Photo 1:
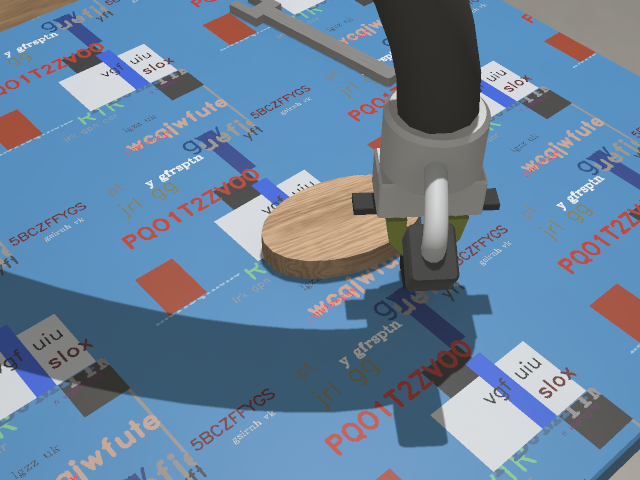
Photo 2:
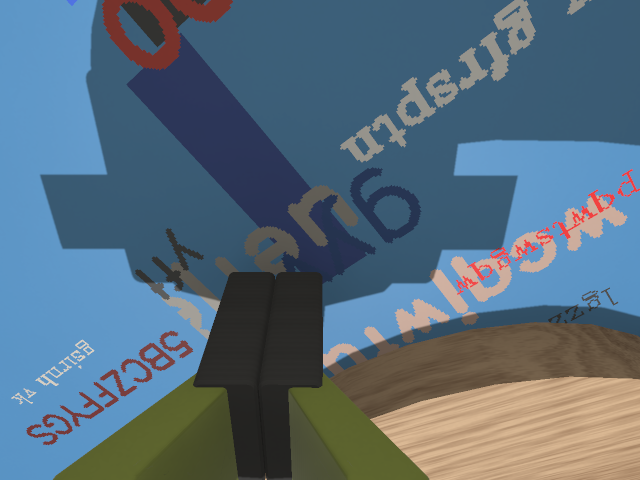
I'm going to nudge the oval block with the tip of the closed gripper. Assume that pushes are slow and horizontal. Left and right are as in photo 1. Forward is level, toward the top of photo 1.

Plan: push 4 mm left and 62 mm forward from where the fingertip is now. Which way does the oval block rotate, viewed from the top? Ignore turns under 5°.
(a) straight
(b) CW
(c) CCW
c
